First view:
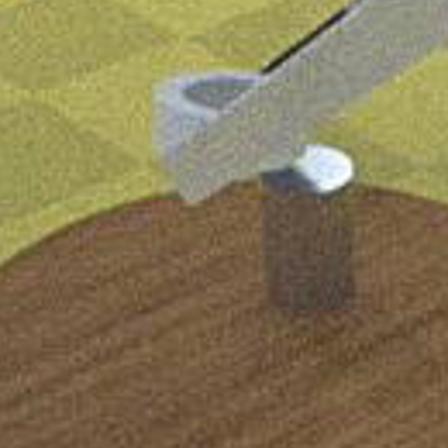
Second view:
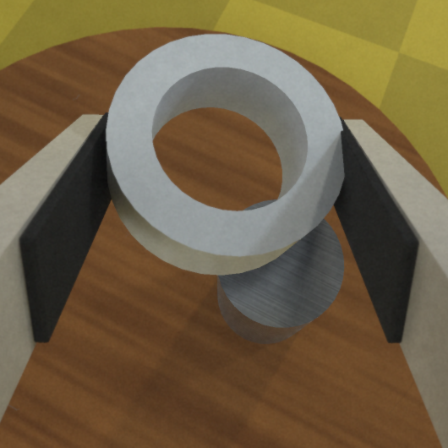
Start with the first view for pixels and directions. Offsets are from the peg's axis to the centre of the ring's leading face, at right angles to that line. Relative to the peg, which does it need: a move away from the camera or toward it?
away
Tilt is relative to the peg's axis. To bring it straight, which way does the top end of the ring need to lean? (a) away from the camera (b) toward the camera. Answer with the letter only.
b
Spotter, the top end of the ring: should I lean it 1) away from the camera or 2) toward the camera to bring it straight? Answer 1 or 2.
2
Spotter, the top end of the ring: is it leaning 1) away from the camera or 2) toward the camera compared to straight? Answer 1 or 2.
1
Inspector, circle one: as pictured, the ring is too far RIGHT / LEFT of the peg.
Left
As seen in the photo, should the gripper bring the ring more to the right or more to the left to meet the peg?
It should bring it more to the right.
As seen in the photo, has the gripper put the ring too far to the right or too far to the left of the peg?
It has put it too far to the left.
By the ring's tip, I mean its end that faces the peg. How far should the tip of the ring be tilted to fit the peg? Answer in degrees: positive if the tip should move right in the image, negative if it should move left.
+5°
